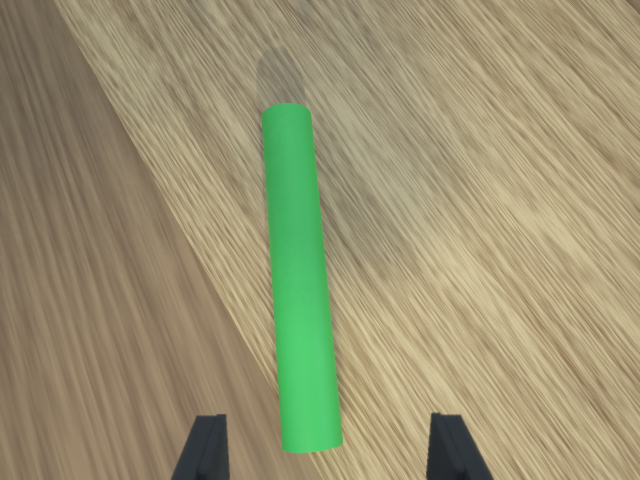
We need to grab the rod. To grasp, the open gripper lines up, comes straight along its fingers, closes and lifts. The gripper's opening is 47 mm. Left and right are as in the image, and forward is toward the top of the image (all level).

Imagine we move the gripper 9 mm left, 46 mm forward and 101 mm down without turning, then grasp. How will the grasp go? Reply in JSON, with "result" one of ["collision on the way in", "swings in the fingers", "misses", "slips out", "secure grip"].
{"result": "secure grip"}
